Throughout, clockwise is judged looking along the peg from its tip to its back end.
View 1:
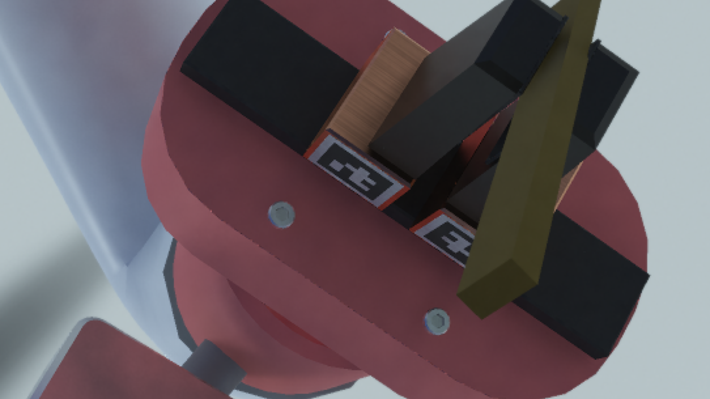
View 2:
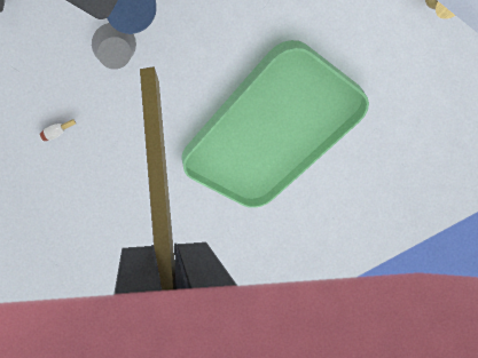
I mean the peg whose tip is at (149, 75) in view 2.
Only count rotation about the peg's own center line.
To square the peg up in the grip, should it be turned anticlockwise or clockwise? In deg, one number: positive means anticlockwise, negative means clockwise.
11

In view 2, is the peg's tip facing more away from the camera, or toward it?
Away

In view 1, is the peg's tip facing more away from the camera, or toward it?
Toward
